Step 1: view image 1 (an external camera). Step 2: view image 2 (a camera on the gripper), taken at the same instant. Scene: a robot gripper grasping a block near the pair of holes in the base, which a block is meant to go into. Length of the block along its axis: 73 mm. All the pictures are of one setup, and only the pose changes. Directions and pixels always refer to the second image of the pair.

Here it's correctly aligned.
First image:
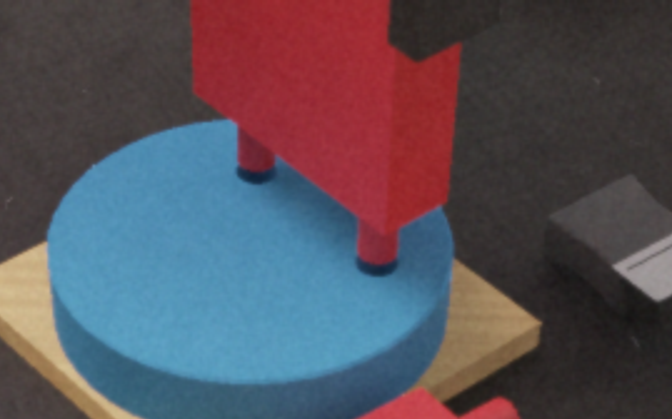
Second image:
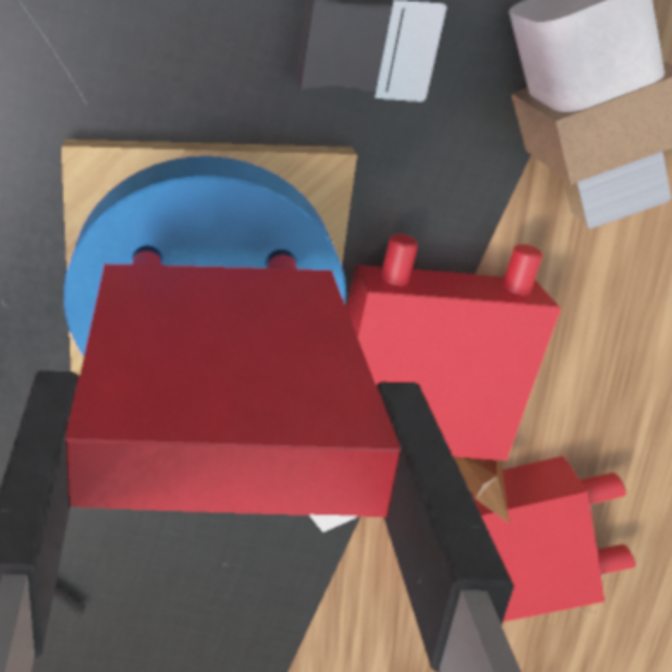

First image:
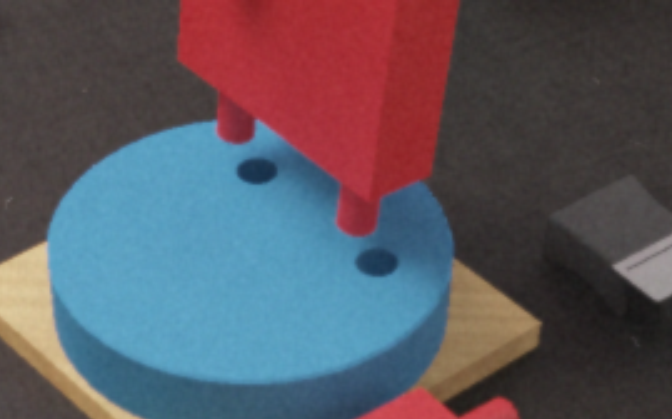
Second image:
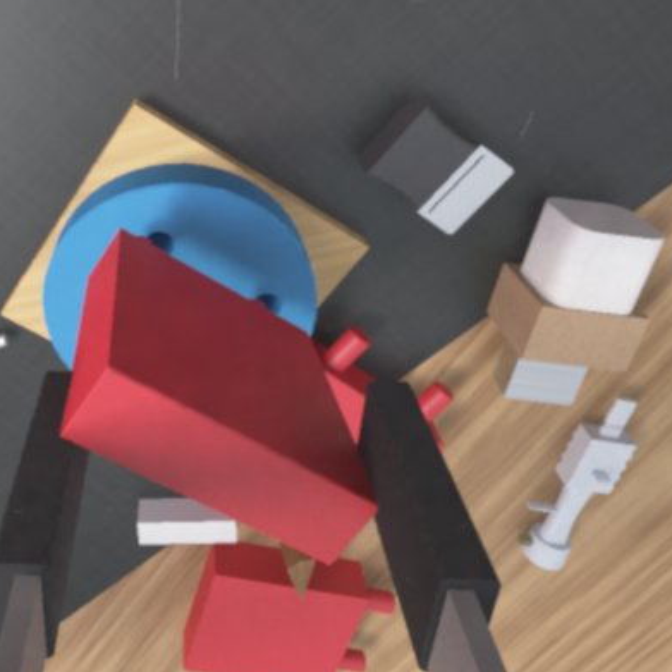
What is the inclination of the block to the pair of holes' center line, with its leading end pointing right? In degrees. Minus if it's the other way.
-4

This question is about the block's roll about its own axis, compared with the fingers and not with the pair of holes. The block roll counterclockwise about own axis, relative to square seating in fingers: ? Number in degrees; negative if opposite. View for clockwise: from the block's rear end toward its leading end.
-31

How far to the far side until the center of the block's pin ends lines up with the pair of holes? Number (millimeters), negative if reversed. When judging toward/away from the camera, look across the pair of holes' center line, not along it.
3
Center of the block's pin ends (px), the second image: (196, 279)
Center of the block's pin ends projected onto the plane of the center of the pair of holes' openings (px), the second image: (195, 268)
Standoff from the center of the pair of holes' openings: 6 mm

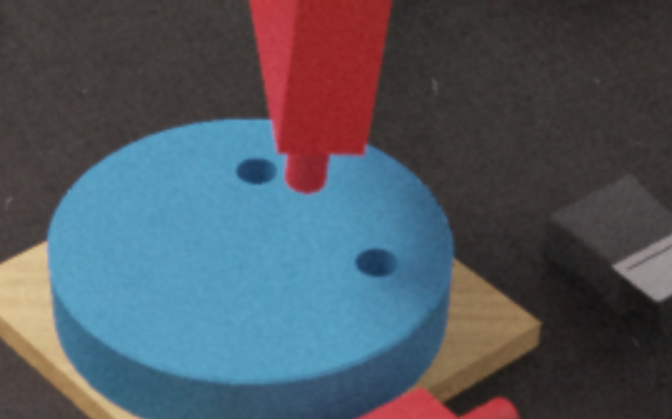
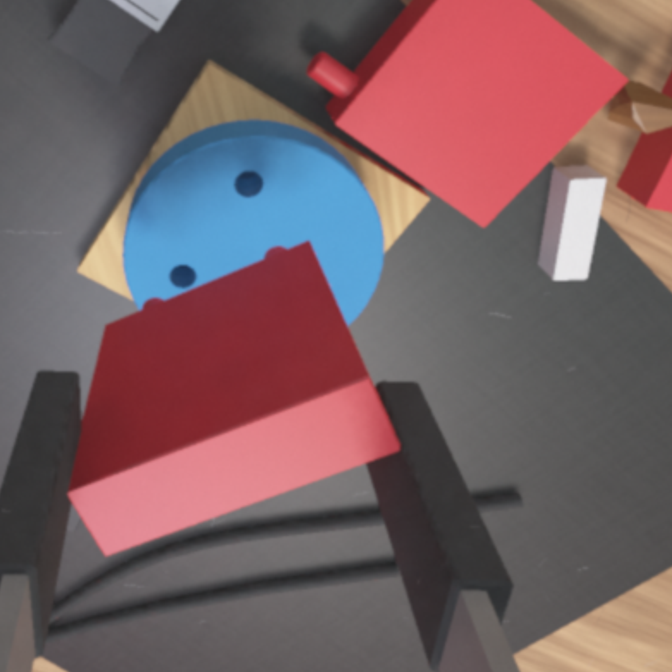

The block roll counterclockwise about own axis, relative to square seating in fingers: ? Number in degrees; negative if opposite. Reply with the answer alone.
27

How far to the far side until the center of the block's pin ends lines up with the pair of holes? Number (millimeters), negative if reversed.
-5
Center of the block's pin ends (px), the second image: (215, 284)
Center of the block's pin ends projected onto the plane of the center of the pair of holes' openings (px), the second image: (213, 246)
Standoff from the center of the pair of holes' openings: 21 mm

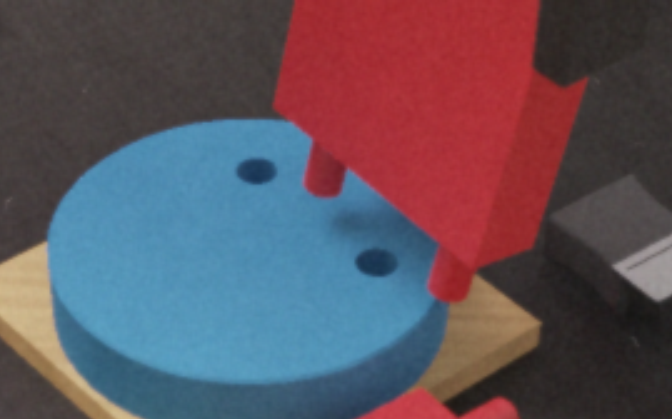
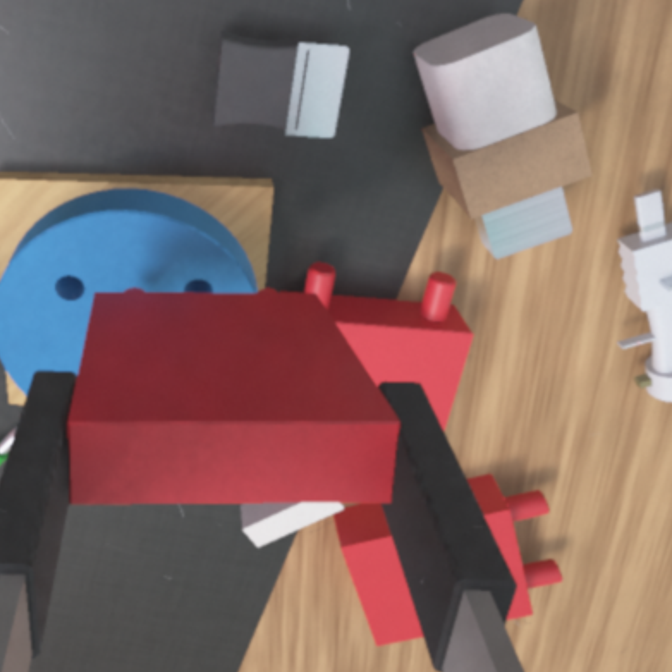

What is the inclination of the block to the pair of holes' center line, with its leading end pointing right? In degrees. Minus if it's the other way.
-3

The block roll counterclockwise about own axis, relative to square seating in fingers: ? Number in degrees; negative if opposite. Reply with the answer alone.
0

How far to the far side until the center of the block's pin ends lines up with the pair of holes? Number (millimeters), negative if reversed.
1
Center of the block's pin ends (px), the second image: (200, 300)
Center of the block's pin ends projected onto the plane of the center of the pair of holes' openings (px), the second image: (200, 289)
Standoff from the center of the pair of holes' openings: 6 mm
